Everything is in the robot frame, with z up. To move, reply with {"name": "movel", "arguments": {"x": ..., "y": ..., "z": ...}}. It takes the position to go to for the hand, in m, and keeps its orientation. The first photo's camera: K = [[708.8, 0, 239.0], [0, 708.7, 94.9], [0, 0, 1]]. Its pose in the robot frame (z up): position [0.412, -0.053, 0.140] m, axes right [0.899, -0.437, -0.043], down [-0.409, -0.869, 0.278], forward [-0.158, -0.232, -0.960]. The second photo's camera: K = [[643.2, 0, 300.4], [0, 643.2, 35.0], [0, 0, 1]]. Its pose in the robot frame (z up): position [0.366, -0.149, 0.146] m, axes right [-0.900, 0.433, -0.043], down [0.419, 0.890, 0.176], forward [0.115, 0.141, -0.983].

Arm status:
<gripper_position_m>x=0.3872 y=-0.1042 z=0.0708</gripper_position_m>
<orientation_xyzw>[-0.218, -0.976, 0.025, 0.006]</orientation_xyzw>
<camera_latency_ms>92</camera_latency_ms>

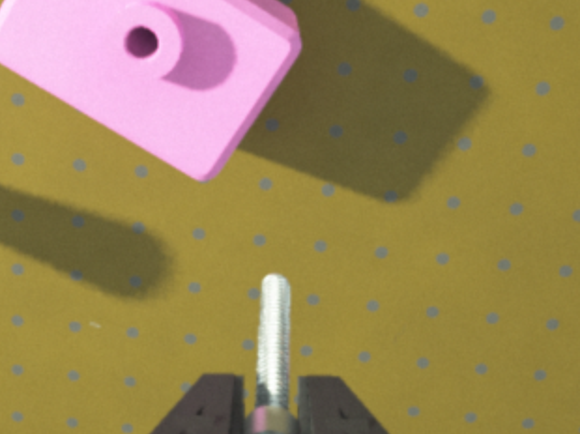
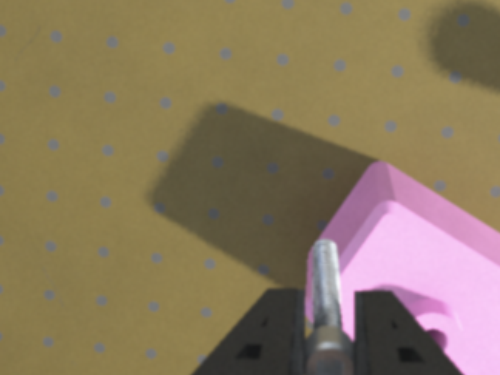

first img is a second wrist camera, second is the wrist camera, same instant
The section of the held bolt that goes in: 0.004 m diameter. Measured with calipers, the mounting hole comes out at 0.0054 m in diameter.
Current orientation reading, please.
[-0.218, -0.976, 0.025, 0.006]

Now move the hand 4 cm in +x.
{"name": "movel", "arguments": {"x": 0.4272, "y": -0.1042, "z": 0.0708}}

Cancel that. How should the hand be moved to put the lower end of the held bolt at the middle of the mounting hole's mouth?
{"name": "movel", "arguments": {"x": 0.3810, "y": -0.0671, "z": 0.0498}}
